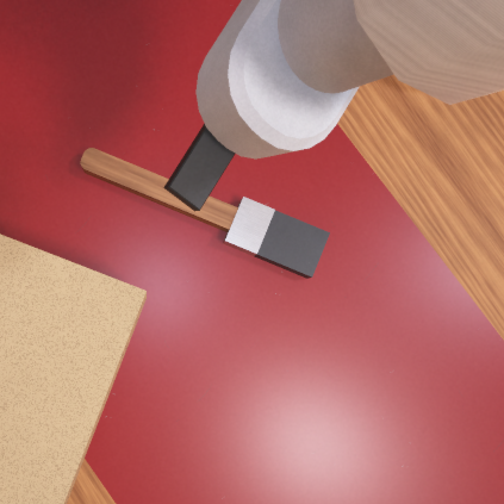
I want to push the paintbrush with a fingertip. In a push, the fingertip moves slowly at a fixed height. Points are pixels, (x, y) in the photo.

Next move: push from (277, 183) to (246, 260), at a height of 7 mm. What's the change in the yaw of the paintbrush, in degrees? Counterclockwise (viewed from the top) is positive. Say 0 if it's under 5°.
-29
